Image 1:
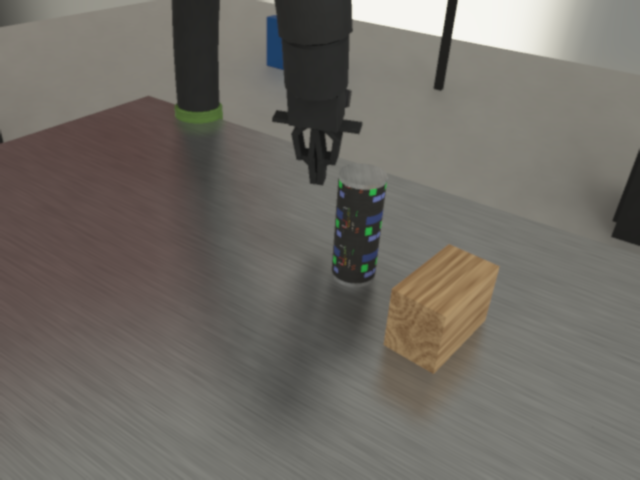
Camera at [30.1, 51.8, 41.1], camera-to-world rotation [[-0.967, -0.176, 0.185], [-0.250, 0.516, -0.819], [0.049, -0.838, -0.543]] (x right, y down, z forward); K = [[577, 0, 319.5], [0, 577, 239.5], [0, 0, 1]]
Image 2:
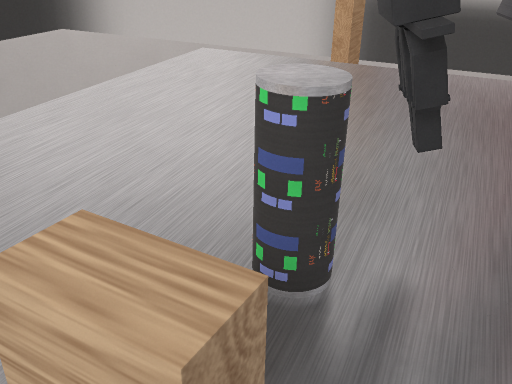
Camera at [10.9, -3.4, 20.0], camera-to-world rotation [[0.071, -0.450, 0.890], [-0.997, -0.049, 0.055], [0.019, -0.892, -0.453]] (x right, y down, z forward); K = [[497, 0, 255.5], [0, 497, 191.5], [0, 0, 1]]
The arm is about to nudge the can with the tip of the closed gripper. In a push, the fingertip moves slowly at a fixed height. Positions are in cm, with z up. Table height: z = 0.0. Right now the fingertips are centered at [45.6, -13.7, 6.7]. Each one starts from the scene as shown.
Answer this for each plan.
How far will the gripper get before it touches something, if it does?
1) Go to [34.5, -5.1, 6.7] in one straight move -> About 6.7 cm
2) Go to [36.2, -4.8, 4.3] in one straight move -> About 5.9 cm
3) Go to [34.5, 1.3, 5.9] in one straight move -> About 5.4 cm
